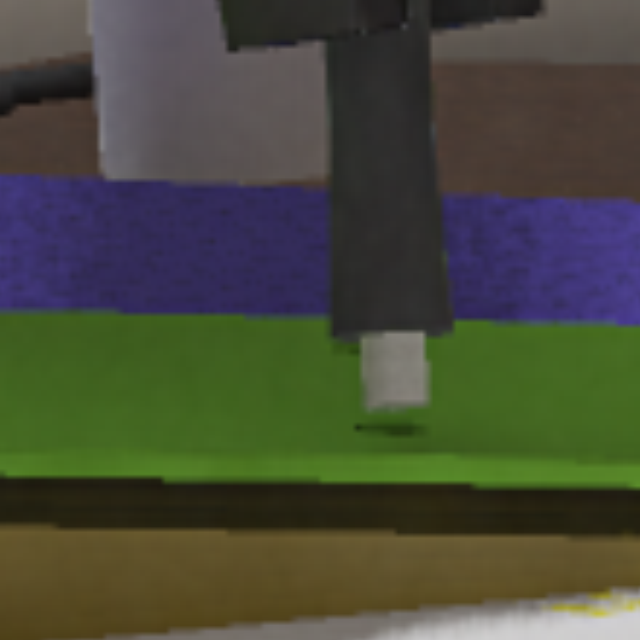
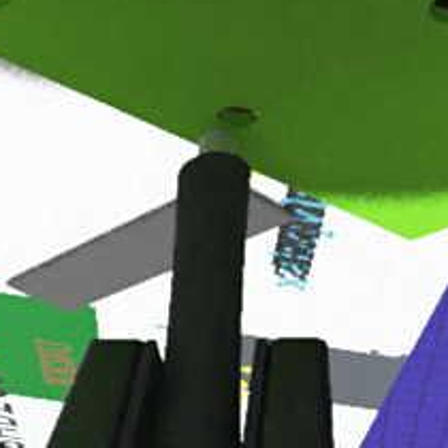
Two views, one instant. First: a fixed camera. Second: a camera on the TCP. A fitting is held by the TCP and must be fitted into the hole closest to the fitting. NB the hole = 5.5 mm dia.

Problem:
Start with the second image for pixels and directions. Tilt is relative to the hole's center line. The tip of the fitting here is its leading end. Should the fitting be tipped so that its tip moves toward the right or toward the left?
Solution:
Its tip should move toward the right.

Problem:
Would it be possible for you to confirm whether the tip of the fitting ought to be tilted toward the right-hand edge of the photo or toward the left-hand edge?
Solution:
It ought to be tilted toward the right-hand edge.

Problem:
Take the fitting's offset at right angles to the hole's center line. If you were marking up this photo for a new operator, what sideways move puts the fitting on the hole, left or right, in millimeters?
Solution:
Right, 2.2 mm

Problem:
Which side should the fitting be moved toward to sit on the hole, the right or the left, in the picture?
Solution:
right

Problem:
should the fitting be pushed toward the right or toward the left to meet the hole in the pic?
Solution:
toward the right

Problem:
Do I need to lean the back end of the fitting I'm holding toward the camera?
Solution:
No.

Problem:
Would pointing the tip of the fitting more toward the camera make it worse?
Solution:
No

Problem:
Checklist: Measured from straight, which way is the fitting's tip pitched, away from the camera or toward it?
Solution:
The tip is pitched 14° away from the camera.

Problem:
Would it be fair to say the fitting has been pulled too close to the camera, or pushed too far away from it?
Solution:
pushed

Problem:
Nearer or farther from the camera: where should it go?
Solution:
nearer

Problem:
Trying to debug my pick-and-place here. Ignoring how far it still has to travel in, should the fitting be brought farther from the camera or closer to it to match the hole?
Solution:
Closer
